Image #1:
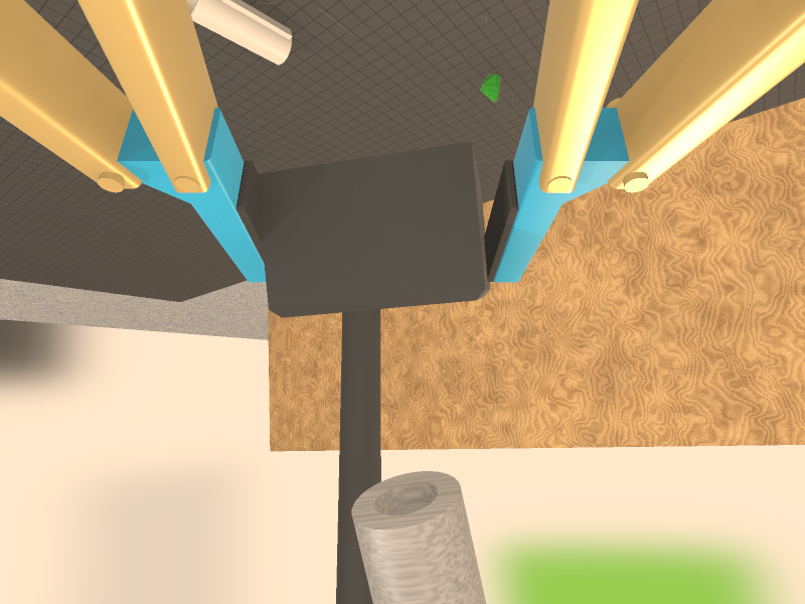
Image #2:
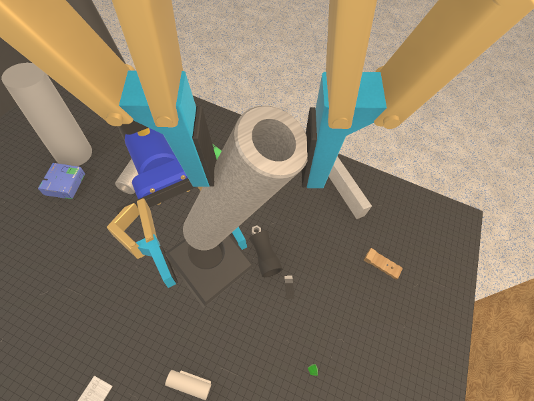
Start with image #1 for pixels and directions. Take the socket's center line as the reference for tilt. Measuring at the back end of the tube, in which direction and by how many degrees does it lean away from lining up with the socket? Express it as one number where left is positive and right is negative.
-7°
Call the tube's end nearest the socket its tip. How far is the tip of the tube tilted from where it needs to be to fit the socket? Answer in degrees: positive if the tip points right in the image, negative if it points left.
-7°
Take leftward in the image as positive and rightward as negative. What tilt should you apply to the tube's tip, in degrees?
-7°
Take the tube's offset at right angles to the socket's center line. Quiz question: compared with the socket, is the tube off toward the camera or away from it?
Toward it
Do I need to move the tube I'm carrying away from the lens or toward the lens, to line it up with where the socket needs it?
I need to move it away from the lens.
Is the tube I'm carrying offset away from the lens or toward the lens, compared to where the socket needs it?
It's offset toward the lens.
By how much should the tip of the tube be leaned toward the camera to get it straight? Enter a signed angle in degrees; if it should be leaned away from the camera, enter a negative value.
-4°
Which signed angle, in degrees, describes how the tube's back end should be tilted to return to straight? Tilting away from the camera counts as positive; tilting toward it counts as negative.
-4°
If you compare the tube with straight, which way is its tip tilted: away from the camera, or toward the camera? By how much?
Toward the camera, 4 degrees
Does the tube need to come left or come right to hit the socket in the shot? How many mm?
Right, 2 mm
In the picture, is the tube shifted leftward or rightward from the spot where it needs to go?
It's shifted leftward.
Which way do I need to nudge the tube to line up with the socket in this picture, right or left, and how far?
Right, 2 mm
